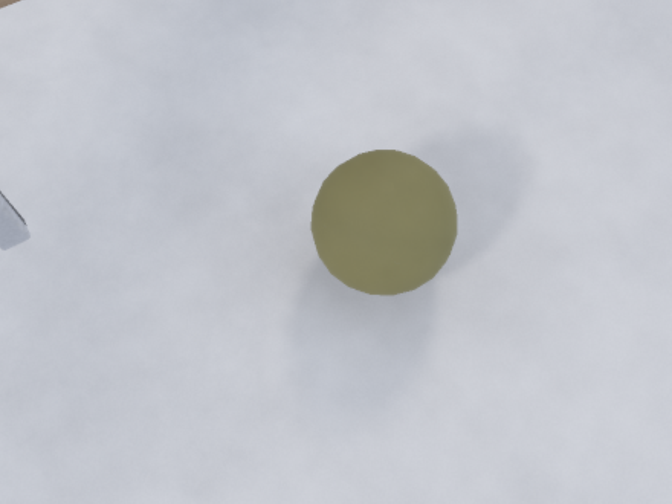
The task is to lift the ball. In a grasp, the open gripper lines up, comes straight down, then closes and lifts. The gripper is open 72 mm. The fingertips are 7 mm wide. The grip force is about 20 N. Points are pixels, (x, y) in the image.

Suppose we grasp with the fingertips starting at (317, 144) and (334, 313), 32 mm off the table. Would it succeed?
No.
